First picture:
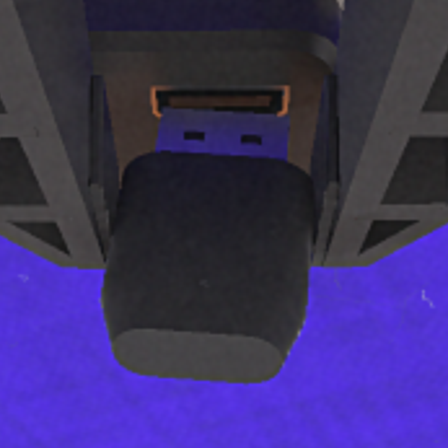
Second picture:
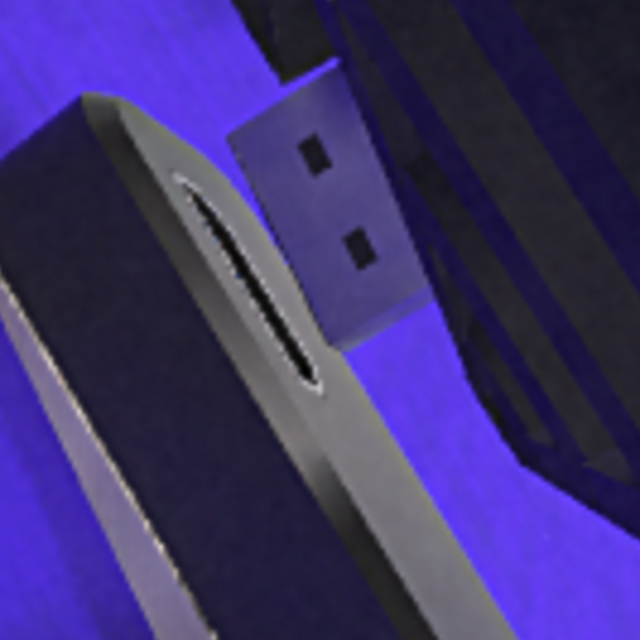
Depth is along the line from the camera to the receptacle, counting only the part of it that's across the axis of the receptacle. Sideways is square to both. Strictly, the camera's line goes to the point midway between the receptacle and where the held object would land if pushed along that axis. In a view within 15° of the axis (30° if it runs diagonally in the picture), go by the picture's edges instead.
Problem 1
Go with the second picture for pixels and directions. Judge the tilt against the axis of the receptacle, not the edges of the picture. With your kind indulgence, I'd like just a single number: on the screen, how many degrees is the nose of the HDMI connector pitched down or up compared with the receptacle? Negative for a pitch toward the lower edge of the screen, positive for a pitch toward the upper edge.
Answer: +5.3°

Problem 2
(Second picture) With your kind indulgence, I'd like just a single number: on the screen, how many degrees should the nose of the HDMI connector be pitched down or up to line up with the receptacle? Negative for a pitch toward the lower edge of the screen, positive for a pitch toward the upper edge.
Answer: -5.3°

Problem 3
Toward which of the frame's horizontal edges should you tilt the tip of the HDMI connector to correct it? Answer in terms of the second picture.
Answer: Toward the bottom edge
